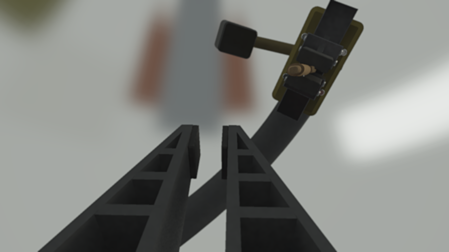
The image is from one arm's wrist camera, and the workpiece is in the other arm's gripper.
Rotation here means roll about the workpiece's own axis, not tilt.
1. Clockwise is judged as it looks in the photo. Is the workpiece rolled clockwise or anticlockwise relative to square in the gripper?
Anticlockwise
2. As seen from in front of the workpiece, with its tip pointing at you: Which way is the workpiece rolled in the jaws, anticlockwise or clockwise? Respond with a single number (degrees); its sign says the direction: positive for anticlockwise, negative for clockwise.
31
